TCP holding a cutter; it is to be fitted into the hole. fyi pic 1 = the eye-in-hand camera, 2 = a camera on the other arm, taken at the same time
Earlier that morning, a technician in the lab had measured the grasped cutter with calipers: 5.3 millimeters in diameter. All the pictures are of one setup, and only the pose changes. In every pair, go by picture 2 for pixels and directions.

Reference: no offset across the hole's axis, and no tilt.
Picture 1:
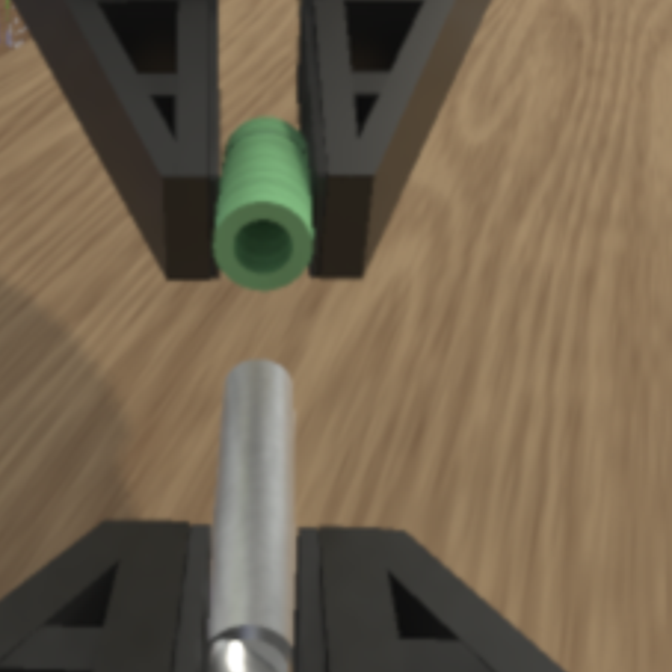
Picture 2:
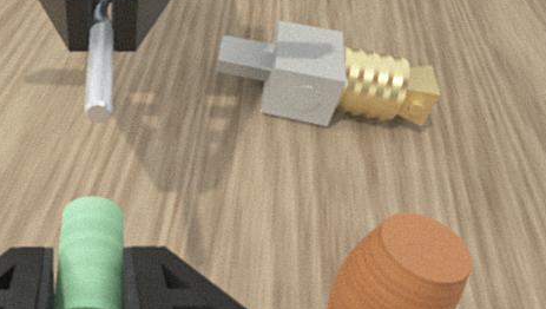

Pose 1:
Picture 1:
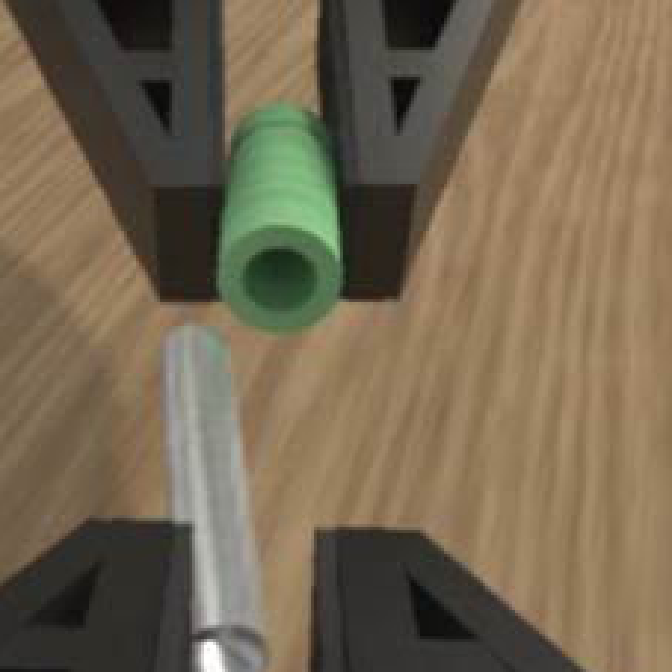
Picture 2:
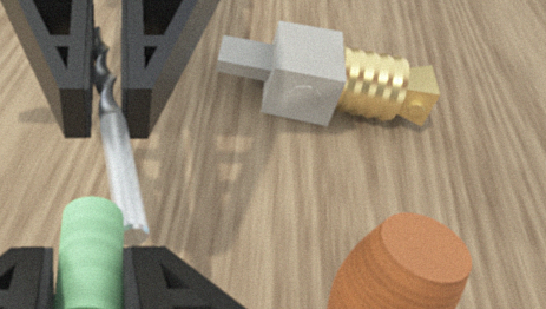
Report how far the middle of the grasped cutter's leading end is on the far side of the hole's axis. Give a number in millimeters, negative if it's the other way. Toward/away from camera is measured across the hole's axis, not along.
5.7
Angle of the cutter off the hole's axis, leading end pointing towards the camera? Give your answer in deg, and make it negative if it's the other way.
2.3
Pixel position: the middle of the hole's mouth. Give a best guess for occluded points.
[93, 217]
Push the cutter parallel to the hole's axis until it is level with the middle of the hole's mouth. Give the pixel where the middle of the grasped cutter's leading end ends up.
[133, 242]
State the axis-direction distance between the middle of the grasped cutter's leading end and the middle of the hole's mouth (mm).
0.9 mm

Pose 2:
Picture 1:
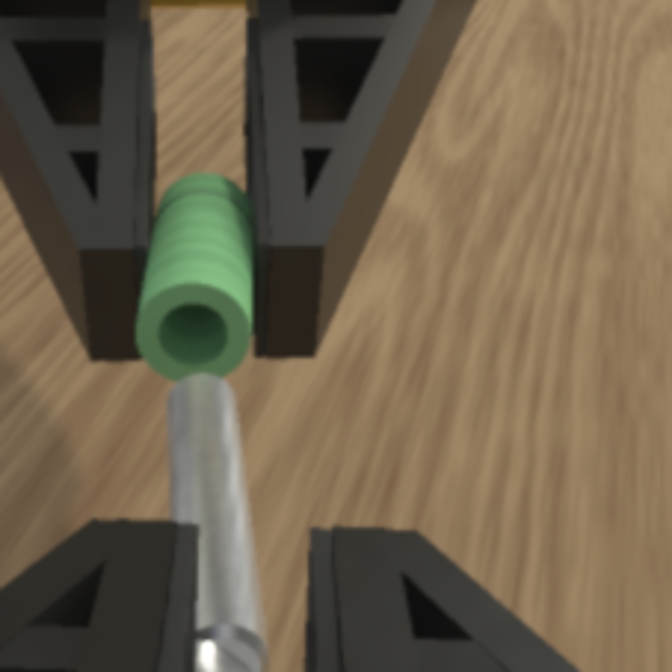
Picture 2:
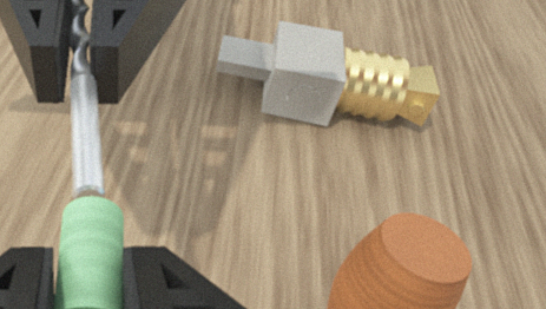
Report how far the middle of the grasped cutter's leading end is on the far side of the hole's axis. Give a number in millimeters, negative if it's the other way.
2.4
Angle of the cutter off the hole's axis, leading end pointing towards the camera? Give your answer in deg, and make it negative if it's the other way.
-2.3
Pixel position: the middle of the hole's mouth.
[93, 217]
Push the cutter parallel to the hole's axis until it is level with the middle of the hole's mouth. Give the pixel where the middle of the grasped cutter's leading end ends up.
[87, 227]
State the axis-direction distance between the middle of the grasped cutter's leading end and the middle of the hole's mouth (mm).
6.1 mm

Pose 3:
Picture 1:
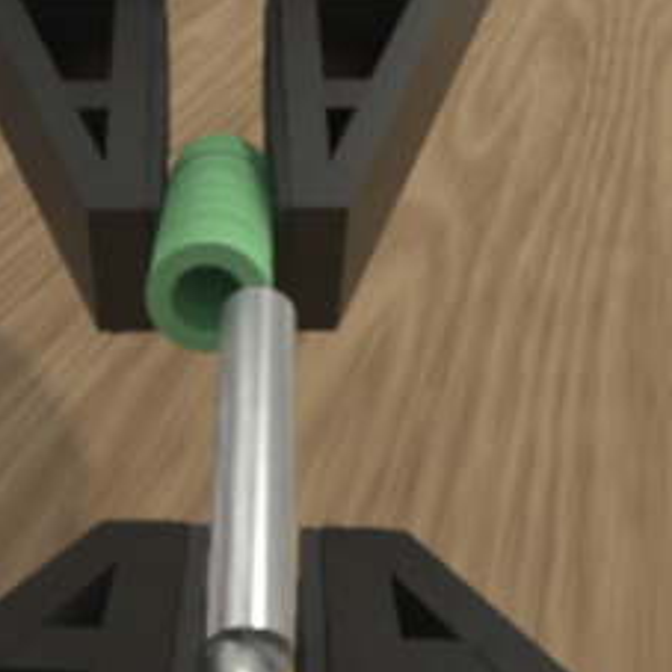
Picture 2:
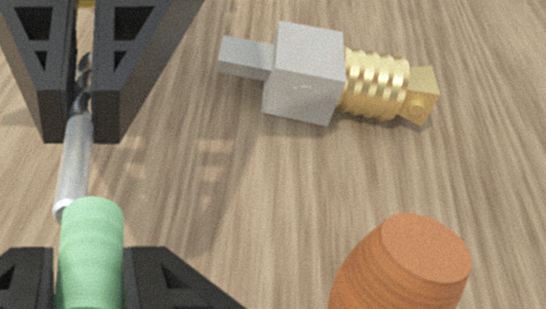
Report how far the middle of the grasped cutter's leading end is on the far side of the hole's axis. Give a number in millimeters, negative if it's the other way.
0.8
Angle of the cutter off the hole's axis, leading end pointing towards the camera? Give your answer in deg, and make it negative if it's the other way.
12.8
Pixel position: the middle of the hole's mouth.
[93, 217]
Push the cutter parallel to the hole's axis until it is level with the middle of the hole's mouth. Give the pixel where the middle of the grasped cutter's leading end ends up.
[68, 219]
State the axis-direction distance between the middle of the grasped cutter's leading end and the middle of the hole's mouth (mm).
0.6 mm

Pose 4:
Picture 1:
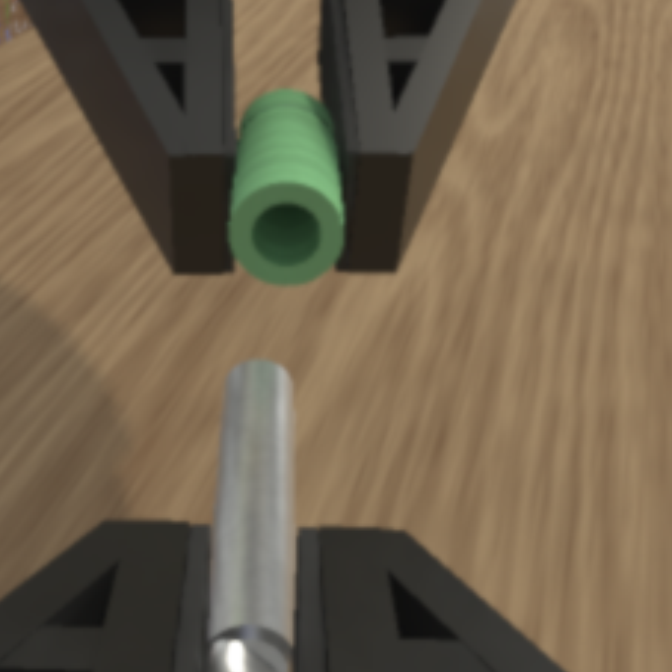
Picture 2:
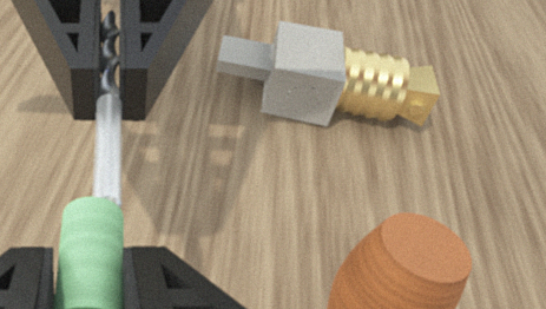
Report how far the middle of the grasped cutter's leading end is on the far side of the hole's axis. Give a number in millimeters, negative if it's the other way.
8.4
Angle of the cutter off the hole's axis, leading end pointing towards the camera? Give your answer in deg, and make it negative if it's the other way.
0.0
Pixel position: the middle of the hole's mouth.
[93, 217]
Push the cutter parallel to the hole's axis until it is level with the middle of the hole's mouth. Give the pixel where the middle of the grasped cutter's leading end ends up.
[105, 252]
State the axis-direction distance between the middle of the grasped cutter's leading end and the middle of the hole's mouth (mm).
9.2 mm
